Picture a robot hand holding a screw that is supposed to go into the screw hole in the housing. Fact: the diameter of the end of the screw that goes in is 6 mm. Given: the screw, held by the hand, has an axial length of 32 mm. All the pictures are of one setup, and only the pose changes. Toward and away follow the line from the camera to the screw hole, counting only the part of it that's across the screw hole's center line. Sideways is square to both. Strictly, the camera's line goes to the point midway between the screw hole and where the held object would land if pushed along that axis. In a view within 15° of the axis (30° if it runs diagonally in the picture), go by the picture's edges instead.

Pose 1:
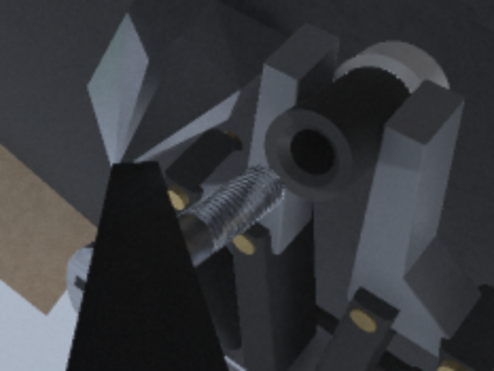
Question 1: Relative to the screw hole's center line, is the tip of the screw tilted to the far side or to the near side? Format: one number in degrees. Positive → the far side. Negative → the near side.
0
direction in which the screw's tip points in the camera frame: [0.67, -0.32, 0.67]

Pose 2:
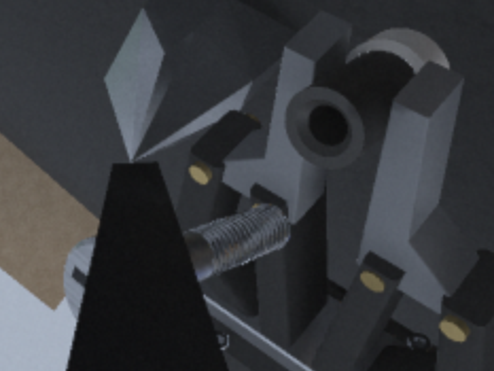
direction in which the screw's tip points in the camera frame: [0.71, -0.13, 0.69]

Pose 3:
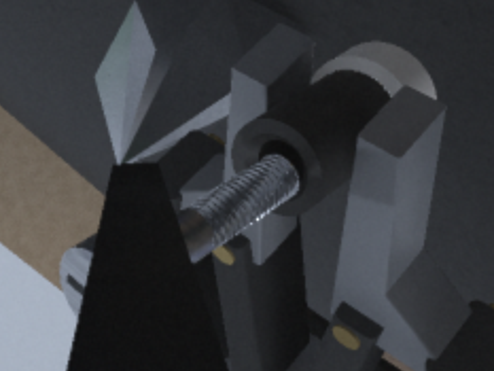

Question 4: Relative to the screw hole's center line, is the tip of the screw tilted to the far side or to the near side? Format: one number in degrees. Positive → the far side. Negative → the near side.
-6
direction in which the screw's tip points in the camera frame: [0.75, -0.37, 0.56]
